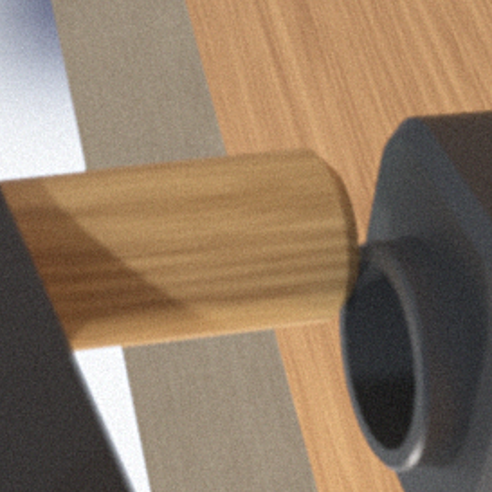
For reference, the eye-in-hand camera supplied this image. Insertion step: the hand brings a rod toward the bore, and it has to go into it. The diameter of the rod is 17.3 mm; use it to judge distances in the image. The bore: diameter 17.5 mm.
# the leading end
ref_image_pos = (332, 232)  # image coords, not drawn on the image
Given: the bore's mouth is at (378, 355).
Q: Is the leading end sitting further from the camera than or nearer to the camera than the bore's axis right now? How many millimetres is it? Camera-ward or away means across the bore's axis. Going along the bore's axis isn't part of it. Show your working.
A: Leading end at (332, 232), bore at (378, 355)
Gap along the axis ≈ 0.4 mm
Pushed straight in, it lands at (336, 231)
Its miss has a component of 26.7 px further from the camera
Scale that way ≈ 3.61 px/mm
Offset = 26.7 / 3.61 = 7.4 mm
=> Further, 7.4 mm

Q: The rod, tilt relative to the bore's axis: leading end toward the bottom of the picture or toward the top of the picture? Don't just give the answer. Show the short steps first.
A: Leading end at (332, 232)
20 mm back along its center line: (136, 254)
If it were straight, that would be at (134, 249)
The difference has a component of 5.7 px toward the bottom of the picture
At about 10.3 px/mm, that's 5.7 / 10.3 = 0.6 mm
Its tail end leans asin(0.6 / 20) = 2° that way, so its leading end points toward the top of the picture
=> Up

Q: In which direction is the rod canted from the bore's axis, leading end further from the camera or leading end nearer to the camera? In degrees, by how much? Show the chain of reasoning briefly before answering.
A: If it were straight, the rod would be seen about 71° from end-on
It's seen about 69° from end-on
Its tail end leans 71 - 69 = 2° nearer to the camera, so its leading end points further from the camera
=> Further, 2°

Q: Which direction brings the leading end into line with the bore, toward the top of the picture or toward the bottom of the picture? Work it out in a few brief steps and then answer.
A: Leading end at (332, 232), bore at (378, 355)
Gap along the axis ≈ 0.4 mm
Pushed straight in, it lands at (336, 231)
Its miss has a component of 127.0 px toward the top of the picture
Scale that way ≈ 10.47 px/mm
Offset = 127.0 / 10.47 = 12.1 mm
=> Down
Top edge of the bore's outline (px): (366, 261)
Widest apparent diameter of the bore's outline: 190 px
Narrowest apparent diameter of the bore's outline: 67 px
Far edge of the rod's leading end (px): (309, 236)
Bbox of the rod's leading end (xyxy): [307, 165, 359, 298]
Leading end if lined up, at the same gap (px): (373, 355)
